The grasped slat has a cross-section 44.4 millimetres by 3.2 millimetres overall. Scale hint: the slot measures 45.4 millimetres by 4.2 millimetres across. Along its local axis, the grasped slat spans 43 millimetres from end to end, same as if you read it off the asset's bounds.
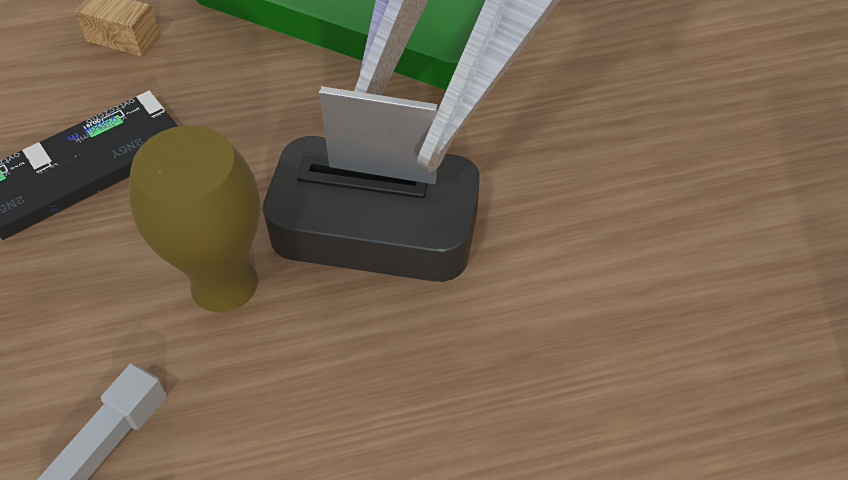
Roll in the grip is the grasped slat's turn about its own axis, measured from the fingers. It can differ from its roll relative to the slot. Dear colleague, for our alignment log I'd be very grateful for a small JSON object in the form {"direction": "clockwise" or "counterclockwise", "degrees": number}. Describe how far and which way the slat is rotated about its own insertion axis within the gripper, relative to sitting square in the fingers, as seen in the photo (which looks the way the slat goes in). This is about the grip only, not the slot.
{"direction": "counterclockwise", "degrees": 24}

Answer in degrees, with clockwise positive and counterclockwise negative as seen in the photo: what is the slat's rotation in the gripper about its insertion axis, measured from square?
-24°

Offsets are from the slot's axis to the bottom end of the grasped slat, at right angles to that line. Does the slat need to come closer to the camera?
No.

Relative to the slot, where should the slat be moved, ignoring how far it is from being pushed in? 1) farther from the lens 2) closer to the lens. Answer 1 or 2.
1

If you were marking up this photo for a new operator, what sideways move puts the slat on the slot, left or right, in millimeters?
Left, 8.1 mm

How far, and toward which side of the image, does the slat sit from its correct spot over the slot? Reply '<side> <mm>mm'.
right 8.1mm

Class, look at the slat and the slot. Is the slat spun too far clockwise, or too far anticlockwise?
clockwise

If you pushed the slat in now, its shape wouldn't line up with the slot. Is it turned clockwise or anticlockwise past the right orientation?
It's turned clockwise past it.

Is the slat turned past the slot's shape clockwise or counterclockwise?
clockwise
